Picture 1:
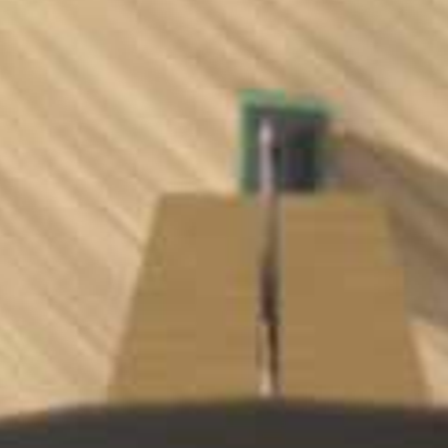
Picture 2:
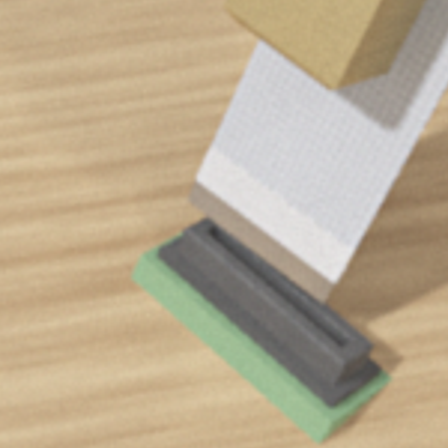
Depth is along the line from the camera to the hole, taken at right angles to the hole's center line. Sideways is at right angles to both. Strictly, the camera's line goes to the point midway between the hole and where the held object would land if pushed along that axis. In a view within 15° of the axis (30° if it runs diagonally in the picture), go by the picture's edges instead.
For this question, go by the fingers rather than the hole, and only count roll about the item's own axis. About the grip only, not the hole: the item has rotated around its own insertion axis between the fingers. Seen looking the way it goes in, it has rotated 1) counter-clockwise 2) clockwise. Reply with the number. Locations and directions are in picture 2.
1
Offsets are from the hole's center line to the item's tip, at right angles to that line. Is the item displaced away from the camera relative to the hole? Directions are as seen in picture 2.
Yes
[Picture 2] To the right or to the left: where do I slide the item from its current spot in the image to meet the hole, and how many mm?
To the right, 5 mm
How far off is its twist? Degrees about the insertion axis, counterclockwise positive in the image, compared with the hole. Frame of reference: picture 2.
+5.1
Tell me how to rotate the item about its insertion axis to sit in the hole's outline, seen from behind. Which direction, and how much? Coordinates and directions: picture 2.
Clockwise, 5.1 degrees
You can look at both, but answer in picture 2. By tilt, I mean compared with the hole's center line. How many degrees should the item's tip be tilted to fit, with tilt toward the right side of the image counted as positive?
5.2°
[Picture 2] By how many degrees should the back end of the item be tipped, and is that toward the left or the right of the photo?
5.2°, toward the left.
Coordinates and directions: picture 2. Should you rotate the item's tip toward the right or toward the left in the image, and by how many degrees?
Toward the right, 5.2°
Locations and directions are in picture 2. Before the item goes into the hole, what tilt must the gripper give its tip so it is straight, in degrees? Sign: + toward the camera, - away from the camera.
-10.4°
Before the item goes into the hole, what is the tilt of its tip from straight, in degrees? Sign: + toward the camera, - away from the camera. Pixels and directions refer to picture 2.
+10.4°
